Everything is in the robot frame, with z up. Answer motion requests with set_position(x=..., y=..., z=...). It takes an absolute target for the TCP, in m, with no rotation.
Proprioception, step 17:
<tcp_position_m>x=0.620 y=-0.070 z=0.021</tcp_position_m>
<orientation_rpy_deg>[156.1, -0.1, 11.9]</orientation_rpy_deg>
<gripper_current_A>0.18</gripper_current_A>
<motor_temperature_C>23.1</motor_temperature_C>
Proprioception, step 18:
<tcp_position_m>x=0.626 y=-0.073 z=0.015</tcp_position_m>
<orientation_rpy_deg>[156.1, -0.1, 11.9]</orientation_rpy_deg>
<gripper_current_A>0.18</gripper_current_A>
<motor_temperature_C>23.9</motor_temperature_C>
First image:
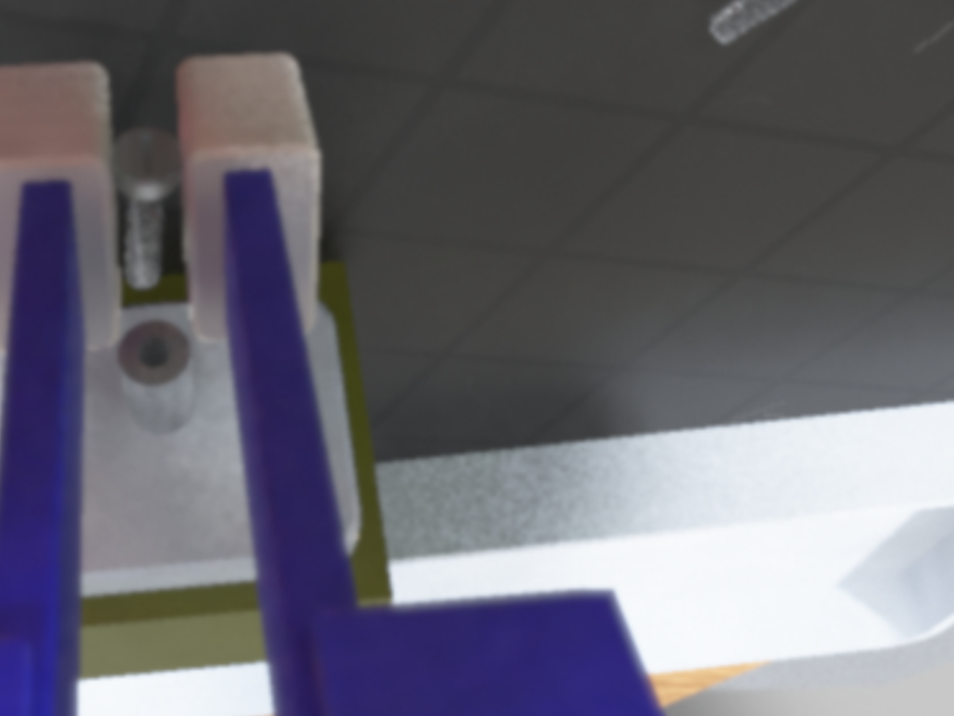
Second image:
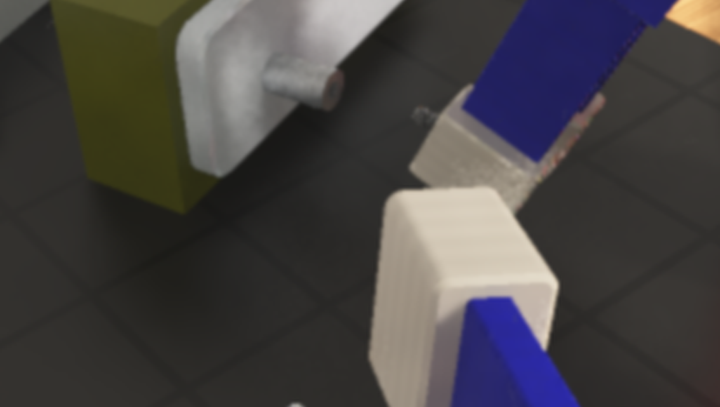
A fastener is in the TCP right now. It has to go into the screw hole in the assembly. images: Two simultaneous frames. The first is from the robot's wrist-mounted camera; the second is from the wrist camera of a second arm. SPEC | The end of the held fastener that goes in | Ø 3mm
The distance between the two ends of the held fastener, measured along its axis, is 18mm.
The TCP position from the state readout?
x=0.626 y=-0.073 z=0.015
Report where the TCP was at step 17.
x=0.620 y=-0.070 z=0.021
